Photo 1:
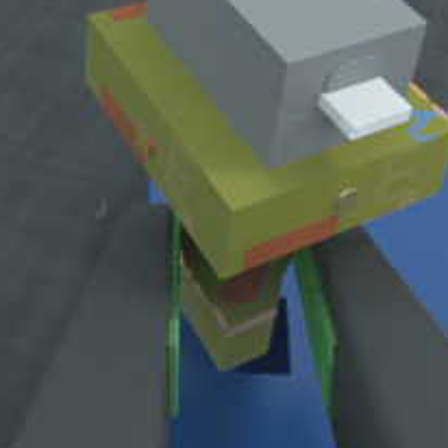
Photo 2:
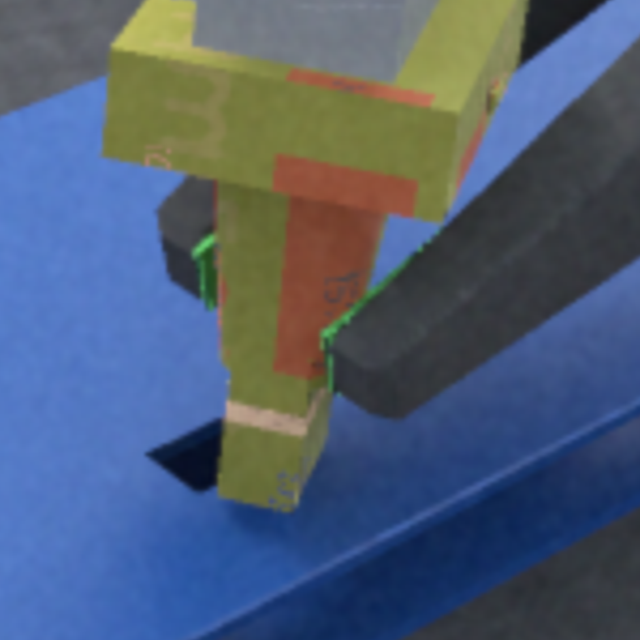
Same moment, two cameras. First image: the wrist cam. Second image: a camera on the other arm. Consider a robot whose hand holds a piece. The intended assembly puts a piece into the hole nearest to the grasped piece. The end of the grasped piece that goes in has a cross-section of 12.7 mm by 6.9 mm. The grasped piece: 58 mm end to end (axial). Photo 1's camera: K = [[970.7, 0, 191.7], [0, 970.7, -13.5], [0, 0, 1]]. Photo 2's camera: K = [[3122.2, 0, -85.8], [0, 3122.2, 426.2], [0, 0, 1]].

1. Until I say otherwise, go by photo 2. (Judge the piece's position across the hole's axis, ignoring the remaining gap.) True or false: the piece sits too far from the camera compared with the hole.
False

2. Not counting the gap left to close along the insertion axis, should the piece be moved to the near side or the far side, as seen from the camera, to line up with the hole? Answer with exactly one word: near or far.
far

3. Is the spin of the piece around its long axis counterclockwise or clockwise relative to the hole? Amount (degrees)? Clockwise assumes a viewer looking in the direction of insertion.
31.3 deg counterclockwise

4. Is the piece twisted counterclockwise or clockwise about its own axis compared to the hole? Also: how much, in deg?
31.3 deg counterclockwise

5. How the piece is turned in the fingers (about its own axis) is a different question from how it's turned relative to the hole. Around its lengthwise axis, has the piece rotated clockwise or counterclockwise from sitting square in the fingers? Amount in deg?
29.1 deg counterclockwise

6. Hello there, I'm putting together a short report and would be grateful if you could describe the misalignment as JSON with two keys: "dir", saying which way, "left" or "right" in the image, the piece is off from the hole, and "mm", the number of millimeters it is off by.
{"dir": "right", "mm": 4.5}

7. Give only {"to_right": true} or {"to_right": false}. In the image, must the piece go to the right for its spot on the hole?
{"to_right": false}

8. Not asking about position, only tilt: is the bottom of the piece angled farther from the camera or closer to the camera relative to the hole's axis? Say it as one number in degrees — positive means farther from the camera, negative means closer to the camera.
-5.6

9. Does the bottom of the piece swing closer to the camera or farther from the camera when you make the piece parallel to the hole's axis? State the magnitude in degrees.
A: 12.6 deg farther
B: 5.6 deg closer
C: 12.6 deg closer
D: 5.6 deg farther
D

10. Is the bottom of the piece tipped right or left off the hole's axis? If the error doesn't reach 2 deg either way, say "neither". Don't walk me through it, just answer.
neither
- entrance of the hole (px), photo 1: (262, 333)
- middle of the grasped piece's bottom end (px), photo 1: (219, 327)
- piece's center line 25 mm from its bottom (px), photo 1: (242, 197)
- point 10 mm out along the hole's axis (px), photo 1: (267, 281)
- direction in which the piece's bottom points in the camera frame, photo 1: [-0.09, 0.82, 0.56]
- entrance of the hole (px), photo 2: (223, 448)
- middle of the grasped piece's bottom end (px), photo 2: (271, 471)
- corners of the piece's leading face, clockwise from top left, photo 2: (252, 430), (323, 446), (291, 513), (218, 496)
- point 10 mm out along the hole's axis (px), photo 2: (235, 358)
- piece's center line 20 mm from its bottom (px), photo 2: (296, 273)
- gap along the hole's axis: 1.0 mm
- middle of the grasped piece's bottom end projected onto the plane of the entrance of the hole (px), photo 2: (270, 480)
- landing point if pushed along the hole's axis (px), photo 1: (219, 332)

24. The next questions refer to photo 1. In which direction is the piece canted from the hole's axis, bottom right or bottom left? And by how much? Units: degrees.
4.4 deg left

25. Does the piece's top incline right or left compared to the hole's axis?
right
